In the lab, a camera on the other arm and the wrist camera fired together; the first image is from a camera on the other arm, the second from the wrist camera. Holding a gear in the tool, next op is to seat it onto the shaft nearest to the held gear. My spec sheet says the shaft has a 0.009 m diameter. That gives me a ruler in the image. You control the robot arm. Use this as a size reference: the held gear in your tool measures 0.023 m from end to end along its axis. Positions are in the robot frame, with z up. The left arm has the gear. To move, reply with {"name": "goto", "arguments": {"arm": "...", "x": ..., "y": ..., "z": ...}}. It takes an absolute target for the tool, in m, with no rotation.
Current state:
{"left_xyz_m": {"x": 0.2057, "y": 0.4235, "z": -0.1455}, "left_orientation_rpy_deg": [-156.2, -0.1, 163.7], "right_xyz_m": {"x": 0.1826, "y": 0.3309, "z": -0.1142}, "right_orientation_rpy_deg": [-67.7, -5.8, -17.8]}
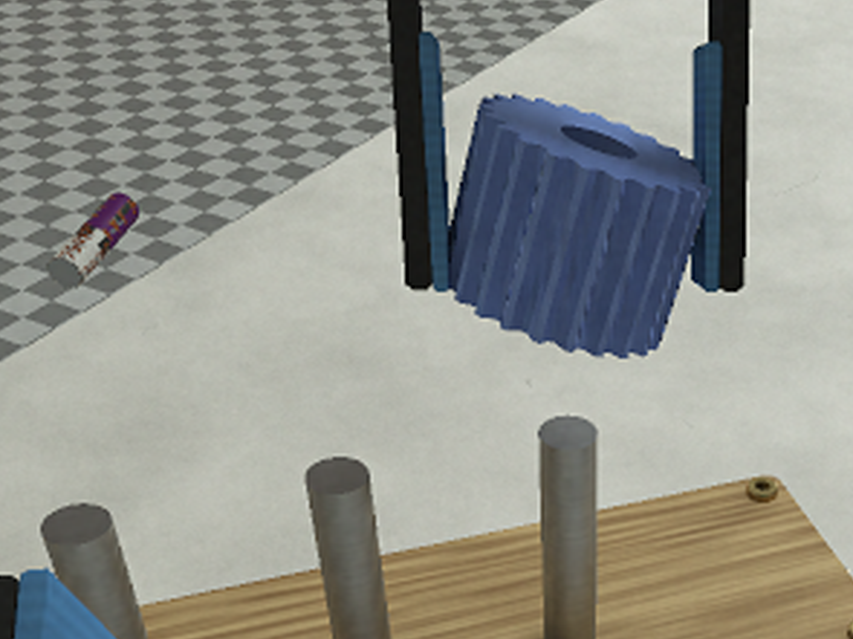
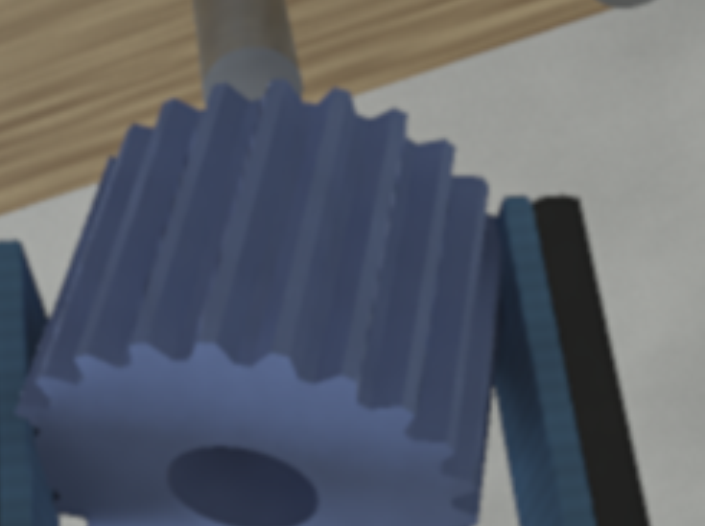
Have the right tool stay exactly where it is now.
{"name": "goto", "arguments": {"arm": "right", "x": 0.1826, "y": 0.3309, "z": -0.1142}}
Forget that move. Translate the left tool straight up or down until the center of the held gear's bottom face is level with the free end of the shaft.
{"name": "goto", "arguments": {"arm": "left", "x": 0.2057, "y": 0.4235, "z": -0.1669}}
